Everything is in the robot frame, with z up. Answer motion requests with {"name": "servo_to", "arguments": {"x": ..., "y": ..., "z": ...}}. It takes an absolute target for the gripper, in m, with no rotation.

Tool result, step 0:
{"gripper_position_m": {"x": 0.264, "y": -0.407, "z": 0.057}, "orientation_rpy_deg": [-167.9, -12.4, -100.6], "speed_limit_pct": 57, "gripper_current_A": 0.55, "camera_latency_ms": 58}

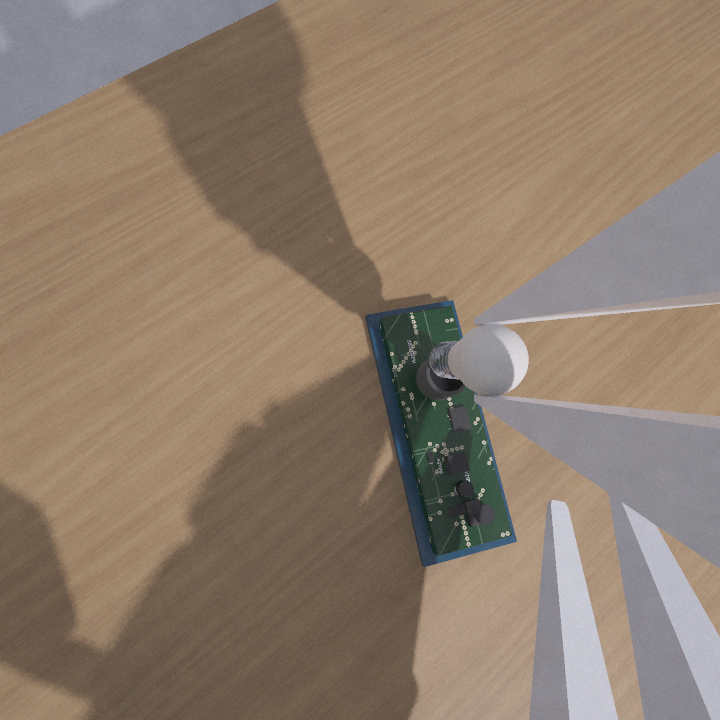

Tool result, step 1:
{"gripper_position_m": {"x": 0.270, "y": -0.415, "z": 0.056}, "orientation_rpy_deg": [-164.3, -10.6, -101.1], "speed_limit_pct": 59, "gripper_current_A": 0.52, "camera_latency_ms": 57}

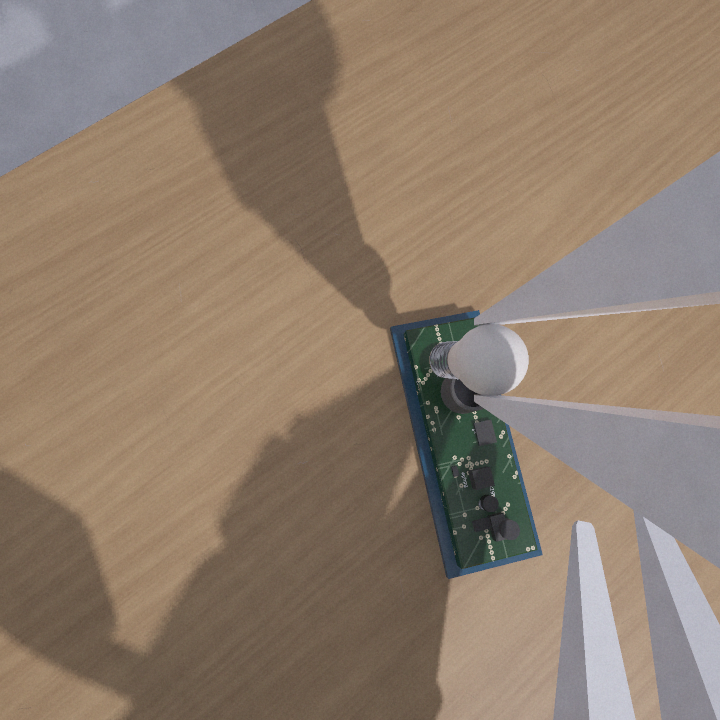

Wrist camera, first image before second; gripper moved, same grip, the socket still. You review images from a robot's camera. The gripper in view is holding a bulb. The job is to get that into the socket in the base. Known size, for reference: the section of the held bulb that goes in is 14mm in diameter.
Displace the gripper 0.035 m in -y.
{"name": "servo_to", "arguments": {"x": 0.270, "y": -0.450, "z": 0.056}}
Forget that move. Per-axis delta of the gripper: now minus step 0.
{"x": 0.006, "y": -0.008, "z": -0.001}
